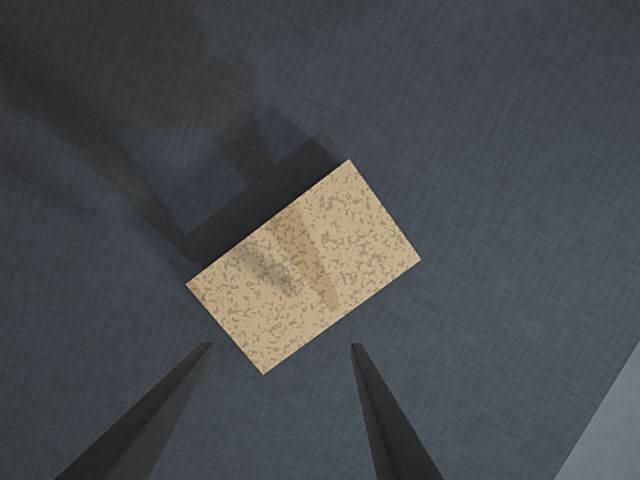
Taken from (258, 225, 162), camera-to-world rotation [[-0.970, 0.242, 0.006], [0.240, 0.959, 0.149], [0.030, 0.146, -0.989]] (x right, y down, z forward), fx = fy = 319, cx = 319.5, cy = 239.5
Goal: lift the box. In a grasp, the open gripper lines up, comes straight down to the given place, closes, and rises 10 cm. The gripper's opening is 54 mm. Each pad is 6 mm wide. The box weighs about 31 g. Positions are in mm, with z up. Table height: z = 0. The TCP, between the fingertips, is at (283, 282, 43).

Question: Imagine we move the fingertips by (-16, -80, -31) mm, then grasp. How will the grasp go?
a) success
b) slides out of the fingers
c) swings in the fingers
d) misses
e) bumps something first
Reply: d

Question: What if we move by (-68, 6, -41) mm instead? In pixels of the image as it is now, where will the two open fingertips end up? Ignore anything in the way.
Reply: (367, 289) and (469, 290)

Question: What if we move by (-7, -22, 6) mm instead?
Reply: (210, 296) and (358, 297)

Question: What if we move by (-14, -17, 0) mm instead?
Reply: (236, 299) and (376, 300)

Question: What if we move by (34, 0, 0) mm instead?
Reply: (129, 368) and (267, 369)
